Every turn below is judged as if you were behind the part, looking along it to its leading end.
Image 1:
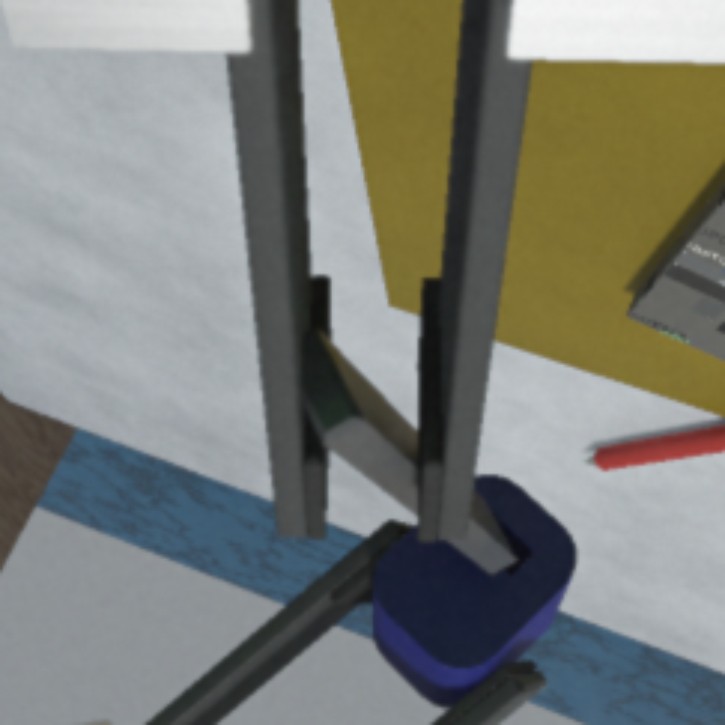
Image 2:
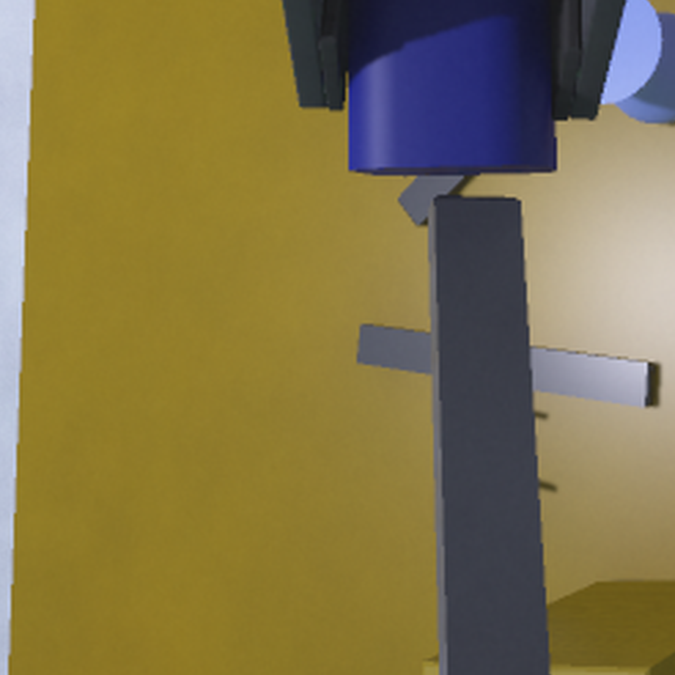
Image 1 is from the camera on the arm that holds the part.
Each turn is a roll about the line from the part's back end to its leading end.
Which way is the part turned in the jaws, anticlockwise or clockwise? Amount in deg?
Anticlockwise, 28 deg

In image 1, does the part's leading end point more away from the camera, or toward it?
Away

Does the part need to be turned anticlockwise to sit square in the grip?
No
